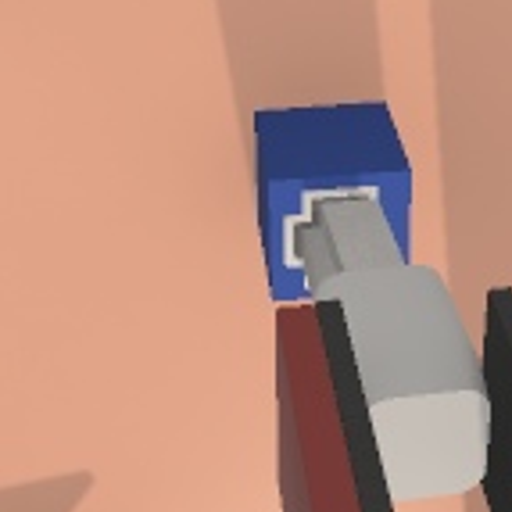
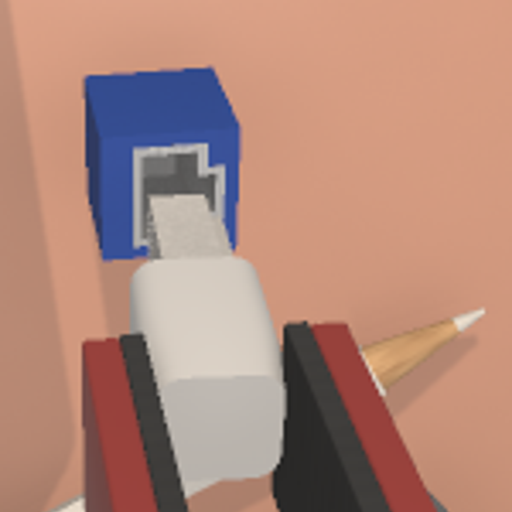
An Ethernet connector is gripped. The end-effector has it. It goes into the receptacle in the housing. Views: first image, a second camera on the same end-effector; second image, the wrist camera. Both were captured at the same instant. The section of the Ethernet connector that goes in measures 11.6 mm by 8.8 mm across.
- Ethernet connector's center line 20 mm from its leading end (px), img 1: (387, 349)
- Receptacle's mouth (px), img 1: (340, 237)
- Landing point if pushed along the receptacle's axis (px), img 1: (341, 218)

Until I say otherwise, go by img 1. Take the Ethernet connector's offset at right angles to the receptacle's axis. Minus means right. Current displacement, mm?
-0.7 mm

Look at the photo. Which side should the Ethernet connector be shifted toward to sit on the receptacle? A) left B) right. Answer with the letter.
A
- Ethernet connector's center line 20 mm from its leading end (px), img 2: (198, 337)

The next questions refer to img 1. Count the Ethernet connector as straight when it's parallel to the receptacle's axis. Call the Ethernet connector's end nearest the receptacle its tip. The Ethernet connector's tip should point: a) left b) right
b

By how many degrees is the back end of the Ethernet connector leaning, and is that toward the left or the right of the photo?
3°, toward the right.

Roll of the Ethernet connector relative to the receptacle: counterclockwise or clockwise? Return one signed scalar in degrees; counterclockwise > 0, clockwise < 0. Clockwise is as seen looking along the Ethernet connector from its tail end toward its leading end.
-1

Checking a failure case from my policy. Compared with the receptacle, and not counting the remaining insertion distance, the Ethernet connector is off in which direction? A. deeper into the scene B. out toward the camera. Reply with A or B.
B
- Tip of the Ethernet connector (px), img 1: (347, 241)
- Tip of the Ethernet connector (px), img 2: (175, 235)
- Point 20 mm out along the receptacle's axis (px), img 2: (201, 290)
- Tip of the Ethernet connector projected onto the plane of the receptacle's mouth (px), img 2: (168, 214)
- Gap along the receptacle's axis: 4.7 mm
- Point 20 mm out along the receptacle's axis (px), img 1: (368, 342)
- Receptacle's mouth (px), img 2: (170, 196)
